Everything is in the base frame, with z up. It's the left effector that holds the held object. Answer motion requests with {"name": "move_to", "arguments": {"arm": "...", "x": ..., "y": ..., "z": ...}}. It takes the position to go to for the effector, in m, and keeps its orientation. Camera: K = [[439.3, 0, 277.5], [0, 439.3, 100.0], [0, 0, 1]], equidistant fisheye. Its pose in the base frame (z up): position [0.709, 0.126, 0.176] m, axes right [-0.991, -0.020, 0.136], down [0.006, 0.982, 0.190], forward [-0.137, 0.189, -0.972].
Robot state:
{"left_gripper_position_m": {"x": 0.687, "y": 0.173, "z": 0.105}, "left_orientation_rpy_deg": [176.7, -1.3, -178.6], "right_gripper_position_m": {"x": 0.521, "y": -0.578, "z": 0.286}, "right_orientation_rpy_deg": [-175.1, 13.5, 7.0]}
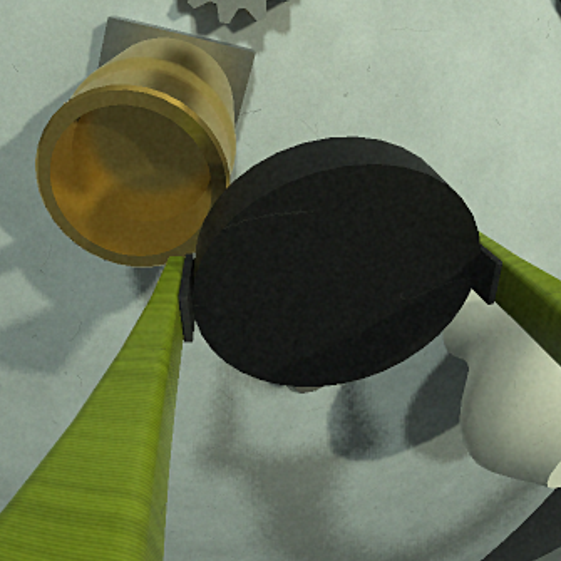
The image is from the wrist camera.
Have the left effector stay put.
{"name": "move_to", "arguments": {"arm": "left", "x": 0.687, "y": 0.173, "z": 0.105}}
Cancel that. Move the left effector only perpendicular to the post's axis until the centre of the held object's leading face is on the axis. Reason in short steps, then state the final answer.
Now at {"x": 0.687, "y": 0.173, "z": 0.105}
Move by {"x": 0.043, "y": -0.005, "z": 0.000}
x: 0.687 + 0.043 = 0.730
y: 0.173 - 0.005 = 0.168
z: 0.105 + 0.000 = 0.105
Answer: {"name": "move_to", "arguments": {"arm": "left", "x": 0.730, "y": 0.168, "z": 0.105}}
